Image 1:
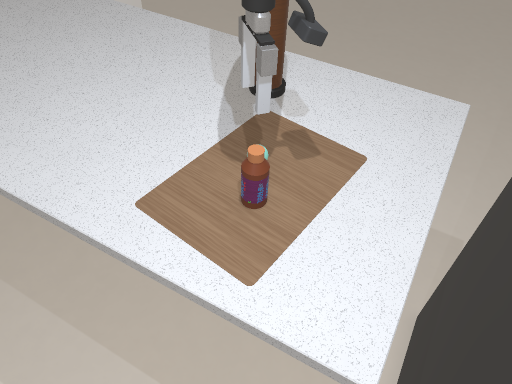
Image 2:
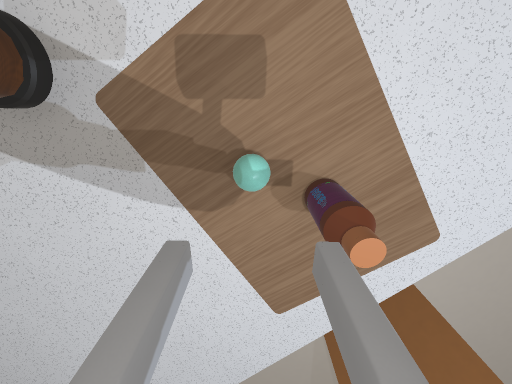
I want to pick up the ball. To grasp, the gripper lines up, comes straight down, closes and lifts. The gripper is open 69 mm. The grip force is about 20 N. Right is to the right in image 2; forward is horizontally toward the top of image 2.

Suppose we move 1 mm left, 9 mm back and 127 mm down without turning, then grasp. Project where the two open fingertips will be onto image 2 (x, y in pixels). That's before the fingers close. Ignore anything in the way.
(222, 192) and (283, 192)

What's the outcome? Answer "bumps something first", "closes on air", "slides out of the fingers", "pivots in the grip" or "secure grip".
slides out of the fingers

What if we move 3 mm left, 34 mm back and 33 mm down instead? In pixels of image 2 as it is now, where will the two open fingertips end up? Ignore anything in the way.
(205, 265) and (294, 266)

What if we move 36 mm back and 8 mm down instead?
(200, 294) and (305, 294)
